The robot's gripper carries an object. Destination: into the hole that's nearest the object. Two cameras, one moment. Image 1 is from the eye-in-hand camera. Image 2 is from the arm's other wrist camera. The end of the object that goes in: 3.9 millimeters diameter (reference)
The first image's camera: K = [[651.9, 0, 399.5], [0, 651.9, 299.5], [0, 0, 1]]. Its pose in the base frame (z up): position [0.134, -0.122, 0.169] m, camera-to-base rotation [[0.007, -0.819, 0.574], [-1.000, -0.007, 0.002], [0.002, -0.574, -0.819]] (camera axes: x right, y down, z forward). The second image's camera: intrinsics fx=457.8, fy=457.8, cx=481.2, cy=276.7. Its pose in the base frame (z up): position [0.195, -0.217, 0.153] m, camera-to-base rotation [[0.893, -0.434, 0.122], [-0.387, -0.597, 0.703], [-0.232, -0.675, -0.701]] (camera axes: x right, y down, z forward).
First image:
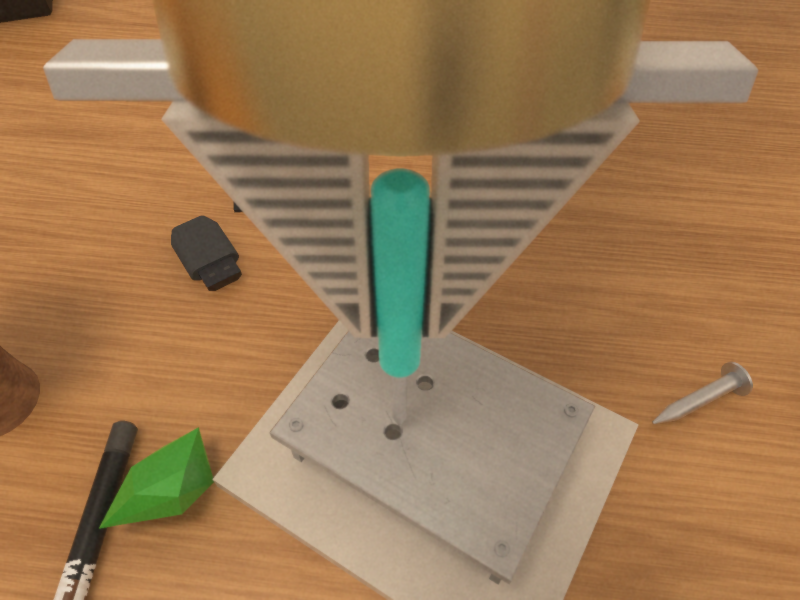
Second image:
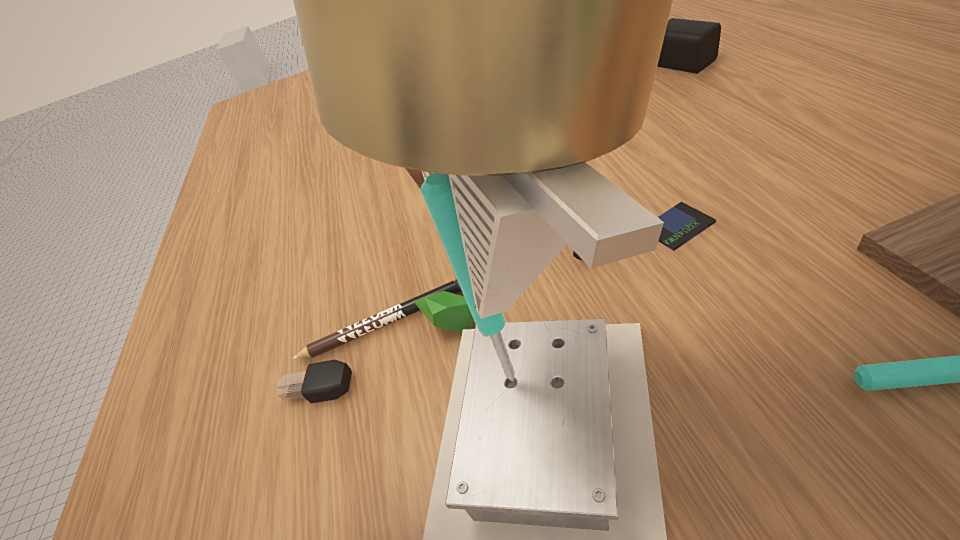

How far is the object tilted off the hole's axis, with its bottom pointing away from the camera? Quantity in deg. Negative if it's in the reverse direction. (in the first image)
0

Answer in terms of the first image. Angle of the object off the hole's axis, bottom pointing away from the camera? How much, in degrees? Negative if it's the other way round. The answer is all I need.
0

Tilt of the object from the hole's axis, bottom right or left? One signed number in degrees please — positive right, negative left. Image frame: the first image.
0

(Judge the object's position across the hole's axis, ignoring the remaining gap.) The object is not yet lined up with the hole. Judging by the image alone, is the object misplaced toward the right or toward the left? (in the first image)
Toward the right

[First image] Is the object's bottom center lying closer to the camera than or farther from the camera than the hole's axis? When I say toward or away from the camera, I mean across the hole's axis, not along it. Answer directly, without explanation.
farther
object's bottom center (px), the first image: (399, 424)
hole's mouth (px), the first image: (393, 430)
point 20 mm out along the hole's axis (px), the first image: (392, 399)
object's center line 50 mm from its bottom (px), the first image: (399, 330)
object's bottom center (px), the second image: (512, 381)
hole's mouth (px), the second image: (510, 382)
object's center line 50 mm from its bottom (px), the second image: (481, 298)
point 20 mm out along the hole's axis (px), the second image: (500, 353)
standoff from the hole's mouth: 2.8 mm
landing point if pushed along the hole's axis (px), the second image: (514, 384)
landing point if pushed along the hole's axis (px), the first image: (399, 428)

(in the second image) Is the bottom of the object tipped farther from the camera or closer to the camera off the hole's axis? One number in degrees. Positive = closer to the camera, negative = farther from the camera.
0

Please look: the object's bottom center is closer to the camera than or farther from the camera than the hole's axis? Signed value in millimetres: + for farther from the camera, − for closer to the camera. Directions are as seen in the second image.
-1.7

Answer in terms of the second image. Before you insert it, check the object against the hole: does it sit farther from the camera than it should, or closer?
Closer
